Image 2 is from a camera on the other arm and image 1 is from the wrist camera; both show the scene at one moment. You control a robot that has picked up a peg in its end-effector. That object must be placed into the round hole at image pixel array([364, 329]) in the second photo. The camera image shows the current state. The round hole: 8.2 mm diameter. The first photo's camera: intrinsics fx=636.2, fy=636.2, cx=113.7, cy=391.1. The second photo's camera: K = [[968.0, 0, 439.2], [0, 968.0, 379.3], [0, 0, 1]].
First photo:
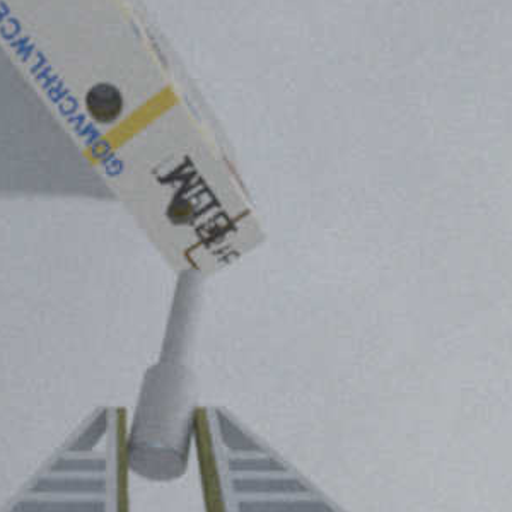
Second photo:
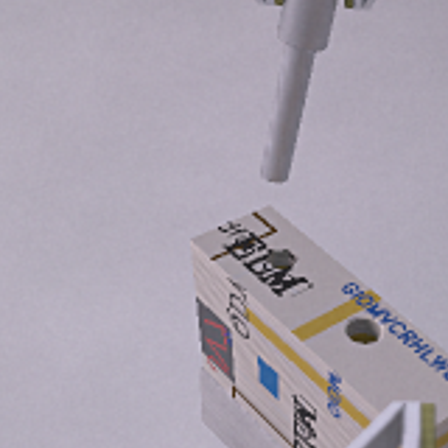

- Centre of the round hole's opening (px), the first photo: (103, 104)
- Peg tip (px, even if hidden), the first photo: (192, 279)
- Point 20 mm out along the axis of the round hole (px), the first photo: (101, 131)
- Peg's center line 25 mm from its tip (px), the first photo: (176, 355)
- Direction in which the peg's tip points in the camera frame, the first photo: [0.20, -0.72, 0.66]
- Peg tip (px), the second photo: (273, 176)
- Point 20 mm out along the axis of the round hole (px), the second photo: (368, 260)
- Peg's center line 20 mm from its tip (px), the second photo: (290, 95)
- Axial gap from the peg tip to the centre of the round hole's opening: 17 mm
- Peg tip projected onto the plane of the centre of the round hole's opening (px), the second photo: (275, 235)
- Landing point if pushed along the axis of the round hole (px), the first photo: (185, 246)
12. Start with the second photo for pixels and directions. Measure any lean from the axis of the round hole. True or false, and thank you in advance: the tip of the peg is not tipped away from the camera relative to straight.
True
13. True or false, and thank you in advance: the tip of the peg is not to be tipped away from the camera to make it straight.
False
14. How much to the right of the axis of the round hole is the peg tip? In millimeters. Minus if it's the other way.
-21
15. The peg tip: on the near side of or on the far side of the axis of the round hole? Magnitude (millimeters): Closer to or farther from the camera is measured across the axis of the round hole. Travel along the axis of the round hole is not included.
Far side, 32 mm
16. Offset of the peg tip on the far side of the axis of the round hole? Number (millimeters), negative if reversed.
32
